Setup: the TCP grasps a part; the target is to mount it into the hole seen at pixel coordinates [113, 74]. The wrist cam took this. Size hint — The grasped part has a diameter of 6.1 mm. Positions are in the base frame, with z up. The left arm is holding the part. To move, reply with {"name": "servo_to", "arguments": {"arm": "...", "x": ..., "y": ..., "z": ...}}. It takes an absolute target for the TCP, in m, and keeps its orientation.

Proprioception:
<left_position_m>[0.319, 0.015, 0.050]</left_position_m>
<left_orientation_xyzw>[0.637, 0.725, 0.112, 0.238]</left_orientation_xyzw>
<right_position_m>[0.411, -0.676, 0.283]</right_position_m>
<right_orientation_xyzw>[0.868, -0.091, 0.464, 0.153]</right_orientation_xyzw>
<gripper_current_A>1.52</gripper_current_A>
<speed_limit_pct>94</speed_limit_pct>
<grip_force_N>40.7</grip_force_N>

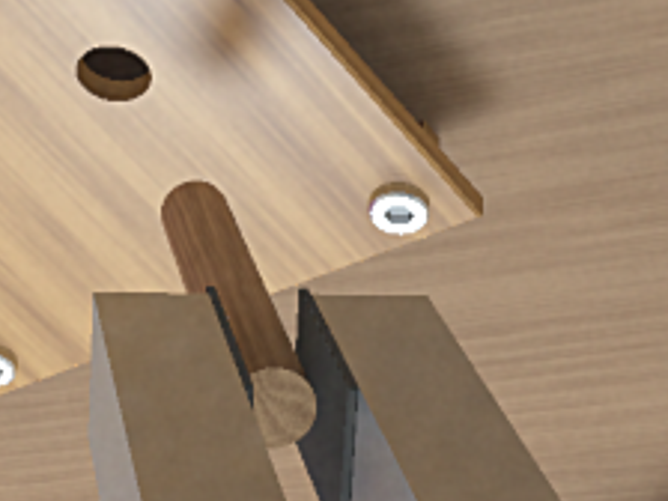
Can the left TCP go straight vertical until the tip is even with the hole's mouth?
{"name": "servo_to", "arguments": {"arm": "left", "x": 0.319, "y": 0.015, "z": 0.038}}
